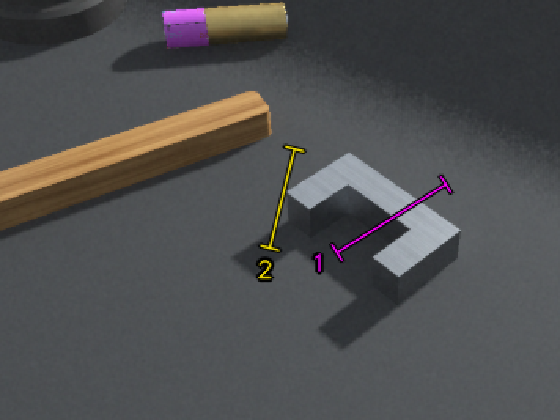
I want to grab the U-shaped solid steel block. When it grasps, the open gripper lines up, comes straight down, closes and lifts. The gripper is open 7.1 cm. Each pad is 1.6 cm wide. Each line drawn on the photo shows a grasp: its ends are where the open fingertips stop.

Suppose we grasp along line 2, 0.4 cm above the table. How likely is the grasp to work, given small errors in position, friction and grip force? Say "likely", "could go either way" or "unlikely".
unlikely
